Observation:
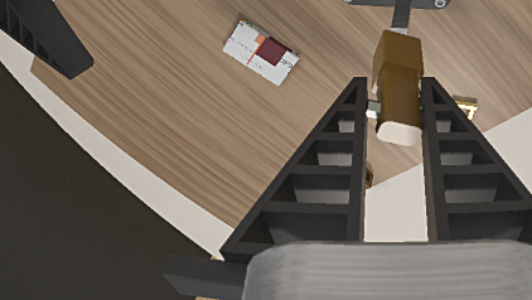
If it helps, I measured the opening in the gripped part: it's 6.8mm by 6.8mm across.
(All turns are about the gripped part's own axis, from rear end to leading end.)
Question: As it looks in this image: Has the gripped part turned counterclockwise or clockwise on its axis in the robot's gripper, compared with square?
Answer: Clockwise
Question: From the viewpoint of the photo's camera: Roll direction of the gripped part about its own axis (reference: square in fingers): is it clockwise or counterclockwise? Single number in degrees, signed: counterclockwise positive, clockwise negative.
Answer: -18
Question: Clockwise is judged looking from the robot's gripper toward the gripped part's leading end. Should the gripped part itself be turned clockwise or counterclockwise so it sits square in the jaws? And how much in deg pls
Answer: Counterclockwise, 18°
